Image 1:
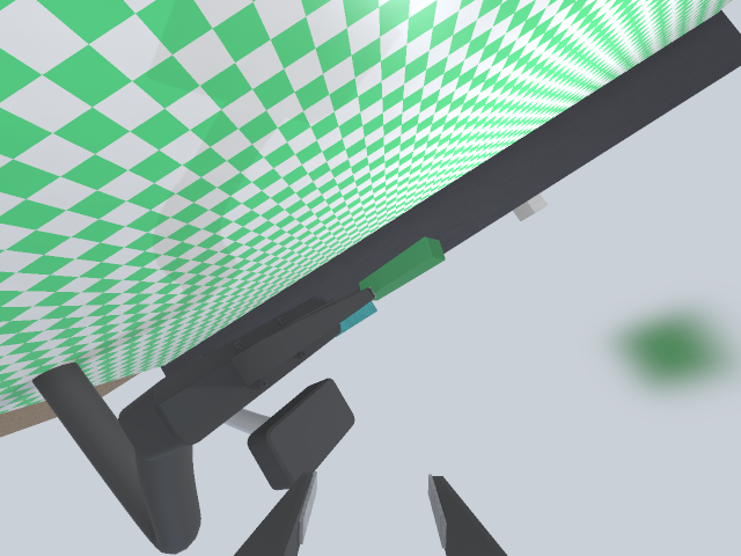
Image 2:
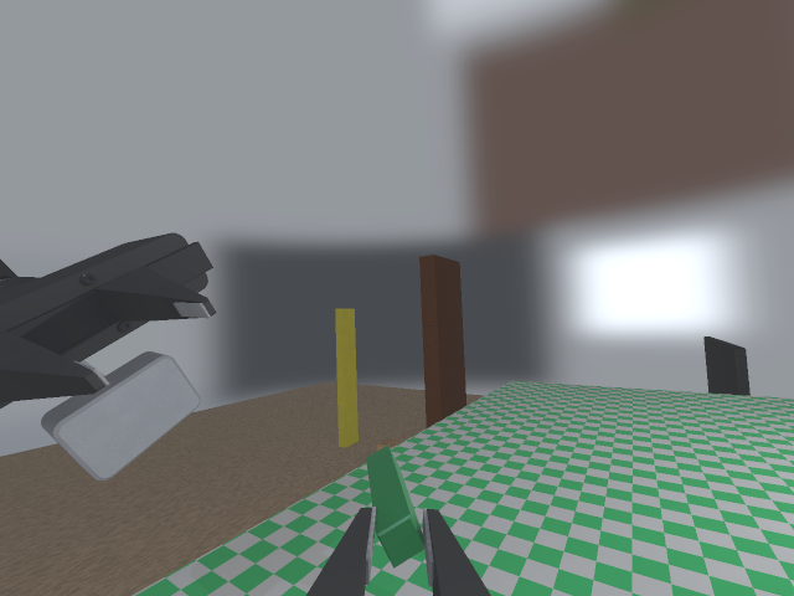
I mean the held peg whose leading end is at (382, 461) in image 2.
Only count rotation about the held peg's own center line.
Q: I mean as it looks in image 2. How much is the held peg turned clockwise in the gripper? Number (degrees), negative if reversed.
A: -28
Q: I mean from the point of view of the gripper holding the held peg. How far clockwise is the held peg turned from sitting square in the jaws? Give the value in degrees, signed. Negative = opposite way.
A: -28
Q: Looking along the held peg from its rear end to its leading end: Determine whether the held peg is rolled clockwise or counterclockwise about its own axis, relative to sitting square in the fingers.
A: Counterclockwise
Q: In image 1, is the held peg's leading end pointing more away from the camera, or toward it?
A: Toward
